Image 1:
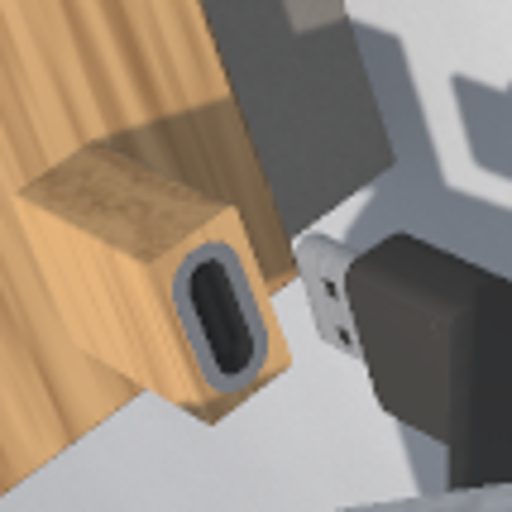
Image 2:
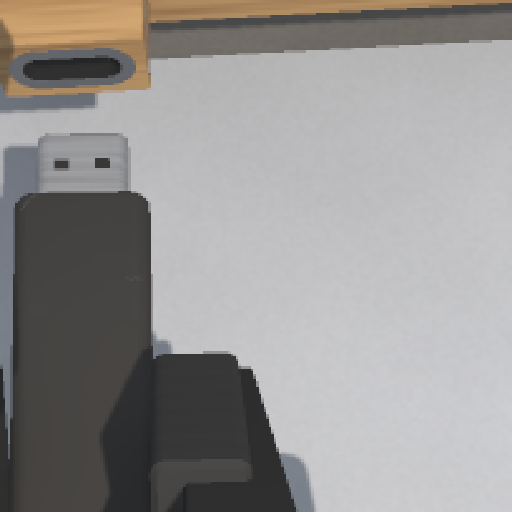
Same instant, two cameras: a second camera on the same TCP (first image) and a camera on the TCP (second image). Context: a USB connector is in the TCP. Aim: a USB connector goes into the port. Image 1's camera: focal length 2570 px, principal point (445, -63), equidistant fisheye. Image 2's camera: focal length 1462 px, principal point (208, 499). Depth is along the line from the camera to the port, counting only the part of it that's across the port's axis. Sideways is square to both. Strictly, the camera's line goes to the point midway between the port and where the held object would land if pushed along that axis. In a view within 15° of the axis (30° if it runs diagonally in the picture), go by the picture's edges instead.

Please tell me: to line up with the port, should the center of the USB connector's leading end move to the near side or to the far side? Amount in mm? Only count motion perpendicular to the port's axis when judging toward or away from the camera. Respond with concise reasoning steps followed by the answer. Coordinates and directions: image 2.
Image 2: tip at (82, 139), port at (72, 68)
Image 1: tip at (319, 286), port at (221, 317)
Let g be the gap along the axis, d the offset away from image 2's camera, and s the offset to the right in image 2
s ≈ 1.0 mm
In image 2 it looks 6.2 mm out along the axis: 0.81 g + 0.58 d = 6.2
In image 1 it looks -4.7 mm across the axis (down is positive): -0.77 d - 0.64 s = -4.7
Solving: g = 3.9 mm, d = 5.3 mm
So: near side, 5.3 mm
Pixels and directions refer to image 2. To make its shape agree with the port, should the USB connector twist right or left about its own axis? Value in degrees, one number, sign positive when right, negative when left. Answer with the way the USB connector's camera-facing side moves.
-4
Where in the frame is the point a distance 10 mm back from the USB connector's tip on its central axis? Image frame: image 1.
(422, 337)
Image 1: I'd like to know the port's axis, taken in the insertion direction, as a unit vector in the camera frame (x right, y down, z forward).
[-0.66, -0.21, 0.73]
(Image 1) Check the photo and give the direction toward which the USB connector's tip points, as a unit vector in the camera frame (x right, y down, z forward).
[-0.66, -0.21, 0.73]
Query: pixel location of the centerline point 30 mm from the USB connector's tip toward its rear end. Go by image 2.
(82, 446)
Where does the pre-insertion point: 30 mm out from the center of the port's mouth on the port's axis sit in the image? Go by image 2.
(71, 379)
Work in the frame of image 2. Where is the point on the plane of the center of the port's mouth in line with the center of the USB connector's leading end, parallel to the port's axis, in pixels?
(82, 104)
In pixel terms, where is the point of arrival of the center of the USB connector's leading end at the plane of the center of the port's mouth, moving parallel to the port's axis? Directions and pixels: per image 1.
(283, 268)
